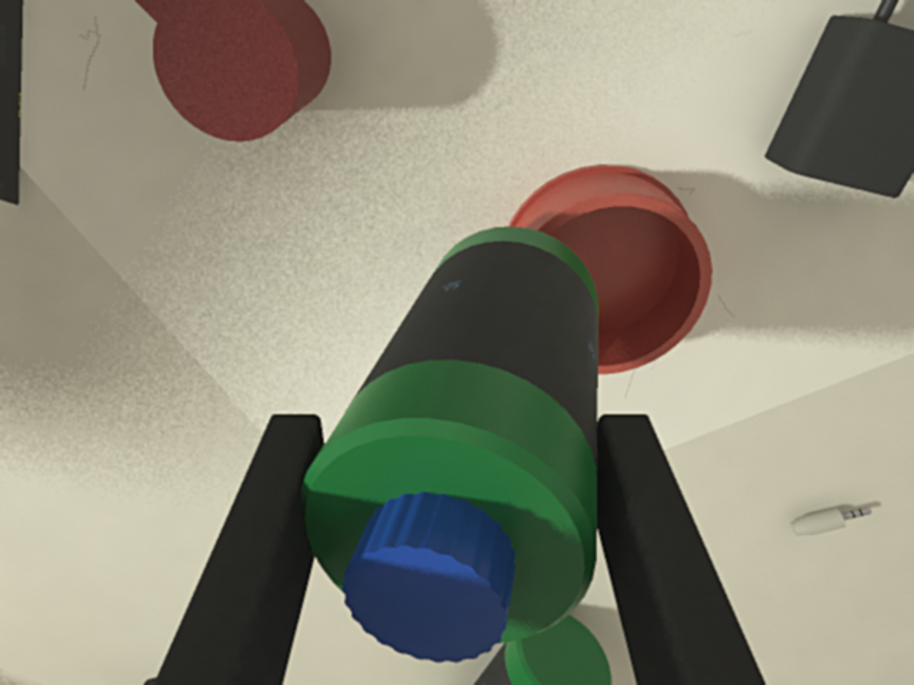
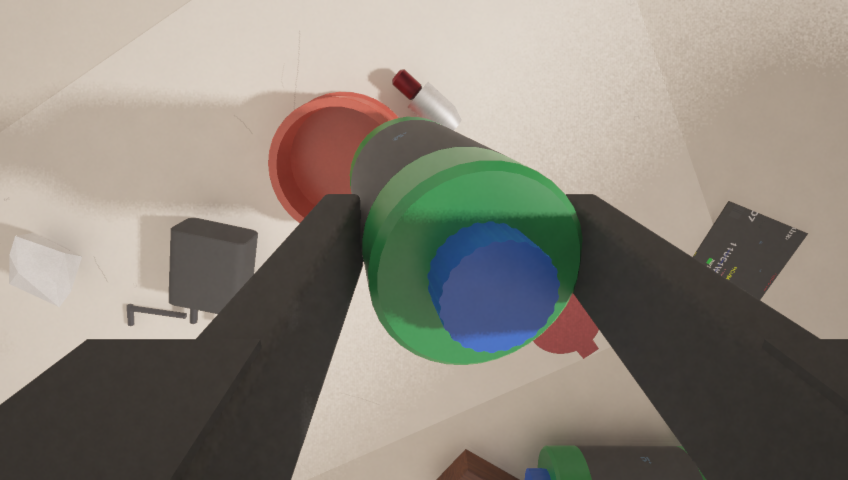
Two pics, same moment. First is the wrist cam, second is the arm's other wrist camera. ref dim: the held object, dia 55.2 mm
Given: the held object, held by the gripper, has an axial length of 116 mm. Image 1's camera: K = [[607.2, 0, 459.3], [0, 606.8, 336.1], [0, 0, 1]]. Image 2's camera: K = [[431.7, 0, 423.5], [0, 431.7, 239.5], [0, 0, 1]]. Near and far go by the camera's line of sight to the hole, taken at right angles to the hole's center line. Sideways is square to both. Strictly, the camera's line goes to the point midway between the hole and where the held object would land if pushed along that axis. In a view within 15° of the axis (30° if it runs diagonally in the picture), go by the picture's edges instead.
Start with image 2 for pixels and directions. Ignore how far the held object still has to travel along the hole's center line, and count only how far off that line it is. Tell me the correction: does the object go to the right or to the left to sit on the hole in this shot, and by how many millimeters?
To the left, 35 millimeters
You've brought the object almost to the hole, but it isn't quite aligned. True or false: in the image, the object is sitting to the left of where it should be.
False
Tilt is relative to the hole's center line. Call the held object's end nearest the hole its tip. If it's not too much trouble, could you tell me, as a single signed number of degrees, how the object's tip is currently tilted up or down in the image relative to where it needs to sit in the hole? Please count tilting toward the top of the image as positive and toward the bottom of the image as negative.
+1.7°
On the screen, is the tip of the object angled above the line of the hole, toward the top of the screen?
Yes
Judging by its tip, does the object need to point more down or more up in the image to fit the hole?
down
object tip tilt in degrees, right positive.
-11.5
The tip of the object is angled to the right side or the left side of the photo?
It is angled to the left side.
